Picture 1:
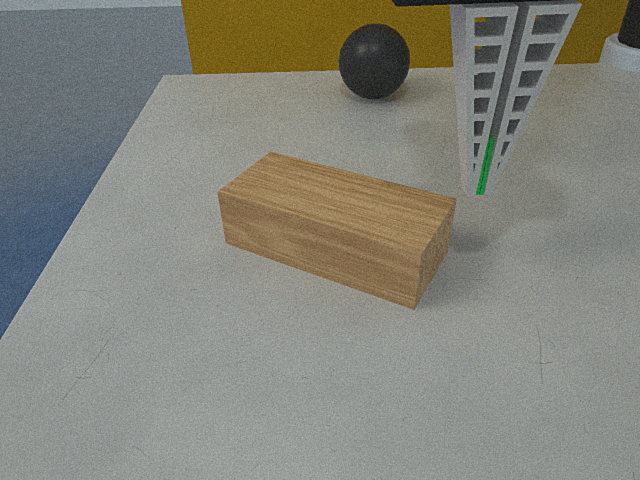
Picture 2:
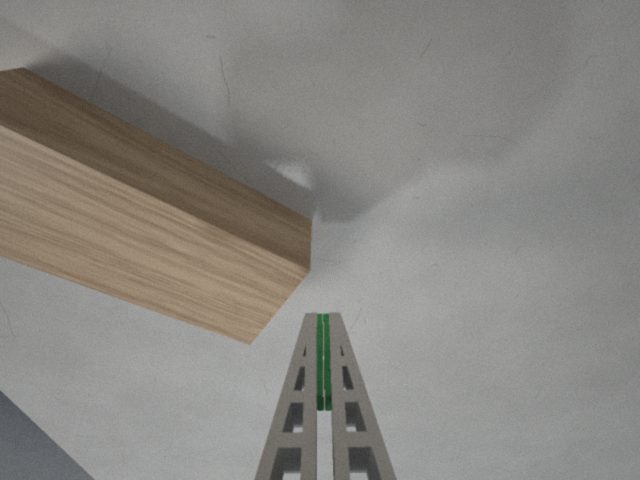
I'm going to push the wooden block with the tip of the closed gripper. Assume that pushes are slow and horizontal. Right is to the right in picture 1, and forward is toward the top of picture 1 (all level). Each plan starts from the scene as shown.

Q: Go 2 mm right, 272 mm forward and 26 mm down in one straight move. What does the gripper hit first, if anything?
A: The ball

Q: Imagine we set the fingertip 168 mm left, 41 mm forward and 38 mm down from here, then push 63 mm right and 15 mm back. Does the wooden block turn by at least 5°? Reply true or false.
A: false

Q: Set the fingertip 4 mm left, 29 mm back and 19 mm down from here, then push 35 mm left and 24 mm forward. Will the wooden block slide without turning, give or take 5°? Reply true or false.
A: true

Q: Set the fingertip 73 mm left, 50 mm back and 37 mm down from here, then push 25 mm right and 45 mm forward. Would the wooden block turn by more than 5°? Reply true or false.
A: true

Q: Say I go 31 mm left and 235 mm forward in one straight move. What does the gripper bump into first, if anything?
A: The ball

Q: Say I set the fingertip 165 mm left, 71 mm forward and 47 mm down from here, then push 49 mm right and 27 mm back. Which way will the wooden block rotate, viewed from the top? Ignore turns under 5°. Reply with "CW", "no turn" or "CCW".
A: no turn
